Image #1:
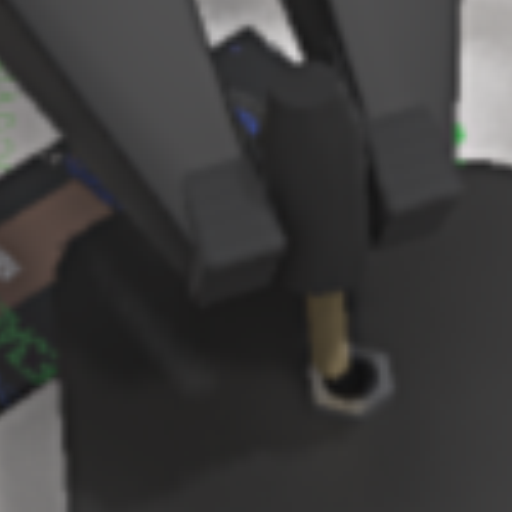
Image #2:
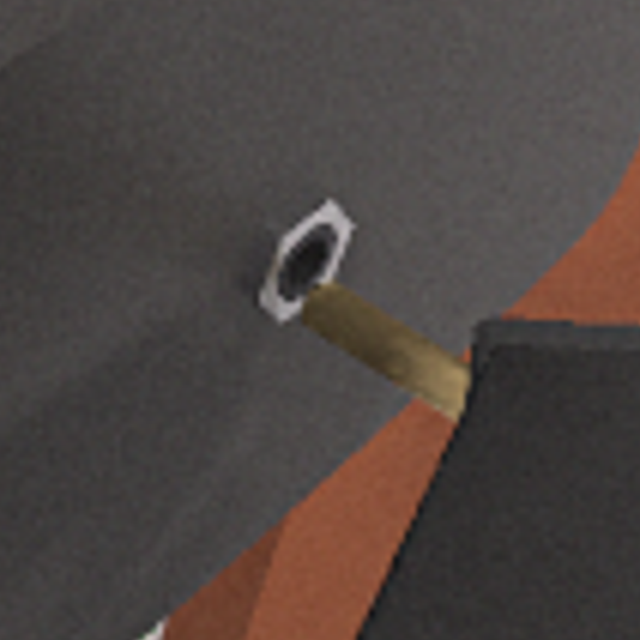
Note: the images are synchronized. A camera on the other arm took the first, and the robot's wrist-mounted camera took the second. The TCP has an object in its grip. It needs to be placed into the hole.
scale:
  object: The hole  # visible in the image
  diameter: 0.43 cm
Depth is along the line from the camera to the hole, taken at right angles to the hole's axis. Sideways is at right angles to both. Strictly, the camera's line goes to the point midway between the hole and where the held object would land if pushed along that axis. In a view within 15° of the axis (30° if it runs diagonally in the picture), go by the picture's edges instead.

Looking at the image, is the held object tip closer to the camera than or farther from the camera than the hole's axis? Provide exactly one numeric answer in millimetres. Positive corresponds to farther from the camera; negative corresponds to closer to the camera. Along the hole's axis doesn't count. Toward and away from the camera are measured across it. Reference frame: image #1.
1

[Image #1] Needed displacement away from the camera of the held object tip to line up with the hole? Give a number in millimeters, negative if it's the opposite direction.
-1

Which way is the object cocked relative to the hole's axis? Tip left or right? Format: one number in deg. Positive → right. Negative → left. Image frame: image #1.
1

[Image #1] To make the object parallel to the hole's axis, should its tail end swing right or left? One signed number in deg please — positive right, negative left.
1

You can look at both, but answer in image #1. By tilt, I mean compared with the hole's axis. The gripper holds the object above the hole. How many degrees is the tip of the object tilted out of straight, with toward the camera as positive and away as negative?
+2°

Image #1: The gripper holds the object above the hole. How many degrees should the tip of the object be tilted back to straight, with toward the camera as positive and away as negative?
-2°
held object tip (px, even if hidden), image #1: [331, 366]
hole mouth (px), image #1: [351, 378]
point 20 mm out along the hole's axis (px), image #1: [344, 262]
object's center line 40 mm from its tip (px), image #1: [307, 107]
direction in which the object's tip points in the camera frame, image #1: [-0.01, 0.70, 0.71]
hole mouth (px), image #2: [306, 262]
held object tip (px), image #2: [313, 298]
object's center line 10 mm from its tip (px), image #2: [428, 371]
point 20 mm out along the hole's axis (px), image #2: [550, 399]
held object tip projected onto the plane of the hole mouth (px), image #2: [297, 289]
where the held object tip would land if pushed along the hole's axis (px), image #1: [331, 374]
